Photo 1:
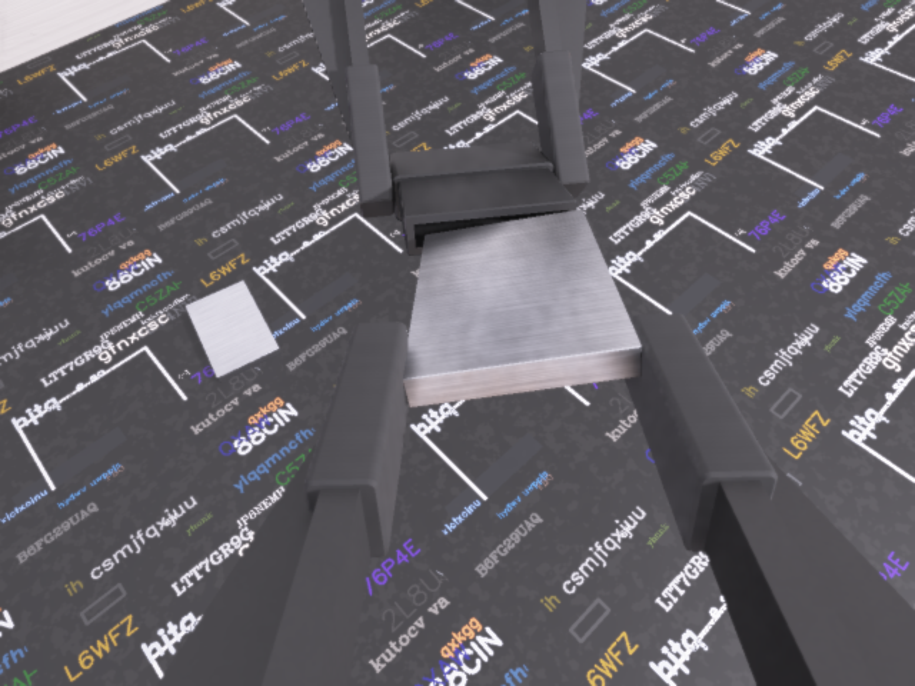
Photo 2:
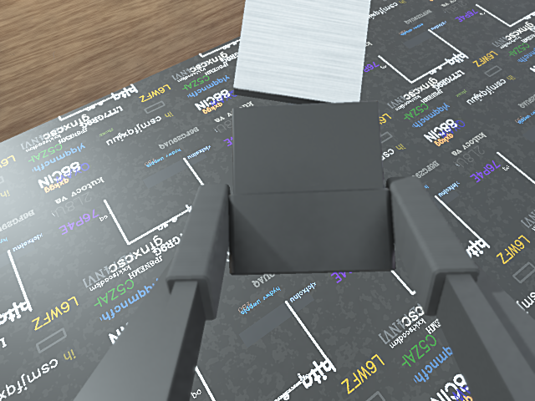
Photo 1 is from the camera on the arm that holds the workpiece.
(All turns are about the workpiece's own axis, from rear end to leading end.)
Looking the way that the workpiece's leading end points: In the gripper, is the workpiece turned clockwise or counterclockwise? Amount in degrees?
Counterclockwise, 8 degrees
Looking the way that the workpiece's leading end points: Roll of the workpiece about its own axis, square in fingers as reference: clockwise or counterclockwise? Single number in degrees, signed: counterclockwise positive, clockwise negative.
8
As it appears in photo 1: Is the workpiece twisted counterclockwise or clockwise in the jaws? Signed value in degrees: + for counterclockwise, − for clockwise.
8
